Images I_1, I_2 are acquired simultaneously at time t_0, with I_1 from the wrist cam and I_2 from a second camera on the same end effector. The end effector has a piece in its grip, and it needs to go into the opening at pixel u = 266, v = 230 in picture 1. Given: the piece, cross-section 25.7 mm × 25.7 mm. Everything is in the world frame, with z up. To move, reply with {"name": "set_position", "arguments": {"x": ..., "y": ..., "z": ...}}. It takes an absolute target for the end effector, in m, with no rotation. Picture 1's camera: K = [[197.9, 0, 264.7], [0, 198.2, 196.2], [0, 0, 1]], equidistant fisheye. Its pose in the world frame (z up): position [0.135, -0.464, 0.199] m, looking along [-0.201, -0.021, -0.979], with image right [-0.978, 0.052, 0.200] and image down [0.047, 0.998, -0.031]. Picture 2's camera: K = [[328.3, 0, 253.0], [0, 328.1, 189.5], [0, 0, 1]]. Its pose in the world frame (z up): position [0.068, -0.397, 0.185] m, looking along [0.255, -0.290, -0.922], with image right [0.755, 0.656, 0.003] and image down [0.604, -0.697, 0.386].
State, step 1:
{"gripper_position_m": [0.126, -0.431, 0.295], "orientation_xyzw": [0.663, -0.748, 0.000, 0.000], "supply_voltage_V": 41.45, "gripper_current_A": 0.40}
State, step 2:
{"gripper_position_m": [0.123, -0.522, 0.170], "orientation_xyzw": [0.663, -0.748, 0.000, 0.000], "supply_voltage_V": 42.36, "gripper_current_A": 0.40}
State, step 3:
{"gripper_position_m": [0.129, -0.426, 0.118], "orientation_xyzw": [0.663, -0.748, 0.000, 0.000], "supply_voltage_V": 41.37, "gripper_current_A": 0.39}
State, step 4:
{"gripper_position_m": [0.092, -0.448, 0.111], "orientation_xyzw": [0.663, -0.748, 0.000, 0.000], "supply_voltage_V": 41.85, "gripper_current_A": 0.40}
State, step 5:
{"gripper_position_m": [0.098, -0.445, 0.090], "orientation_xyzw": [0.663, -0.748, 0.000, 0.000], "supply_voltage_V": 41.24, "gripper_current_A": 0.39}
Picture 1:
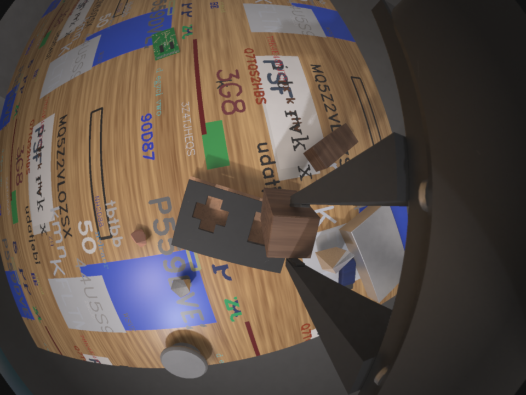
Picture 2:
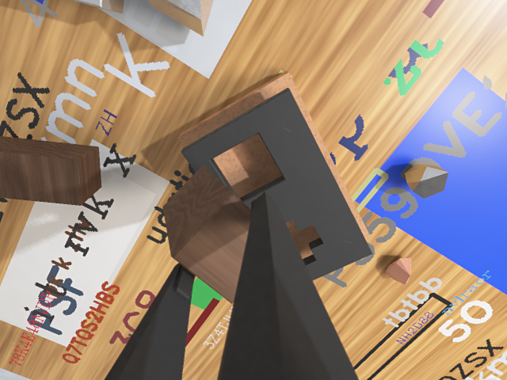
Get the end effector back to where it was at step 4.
{"name": "set_position", "arguments": {"x": 0.092, "y": -0.448, "z": 0.111}}

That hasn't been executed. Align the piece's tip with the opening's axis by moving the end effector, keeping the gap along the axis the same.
{"name": "set_position", "arguments": {"x": 0.106, "y": -0.423, "z": 0.090}}
